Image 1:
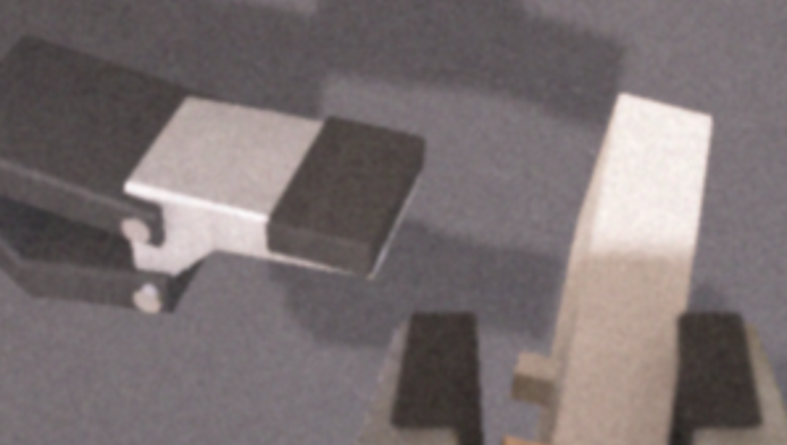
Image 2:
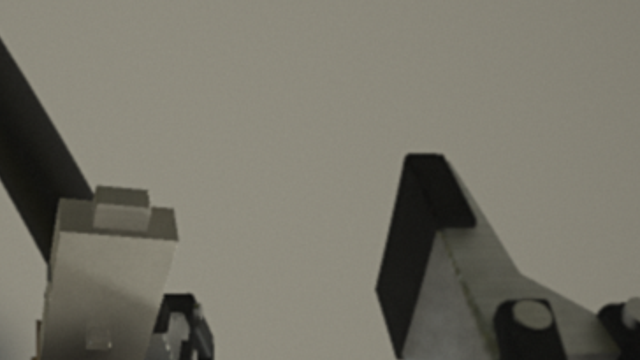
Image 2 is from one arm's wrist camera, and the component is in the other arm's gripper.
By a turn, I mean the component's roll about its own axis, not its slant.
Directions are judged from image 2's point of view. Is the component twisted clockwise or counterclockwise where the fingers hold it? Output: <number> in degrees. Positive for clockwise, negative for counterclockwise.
-11
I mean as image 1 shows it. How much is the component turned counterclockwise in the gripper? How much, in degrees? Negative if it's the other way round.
-11
